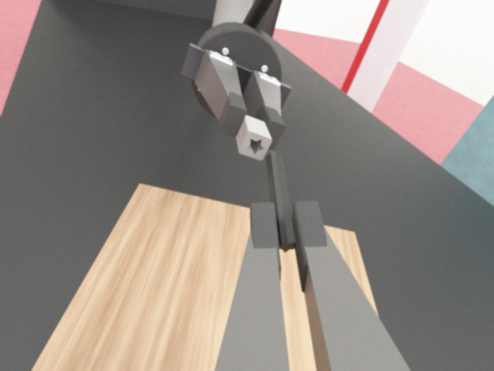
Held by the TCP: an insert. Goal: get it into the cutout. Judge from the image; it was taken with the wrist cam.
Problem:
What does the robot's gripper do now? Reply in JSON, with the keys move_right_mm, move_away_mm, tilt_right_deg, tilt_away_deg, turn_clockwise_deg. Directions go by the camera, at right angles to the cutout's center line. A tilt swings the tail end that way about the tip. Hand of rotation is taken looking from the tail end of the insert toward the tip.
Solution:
{"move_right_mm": -7.4, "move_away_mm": -7.0, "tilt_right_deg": 9, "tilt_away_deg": -12, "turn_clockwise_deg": 2}
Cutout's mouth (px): [255, 146]
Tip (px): [274, 155]
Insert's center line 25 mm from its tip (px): [279, 192]
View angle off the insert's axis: 42 deg
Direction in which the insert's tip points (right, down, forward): [-0.03, -0.74, 0.67]
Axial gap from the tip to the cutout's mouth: 3 mm
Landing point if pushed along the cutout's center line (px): [273, 152]
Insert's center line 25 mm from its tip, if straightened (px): [284, 181]
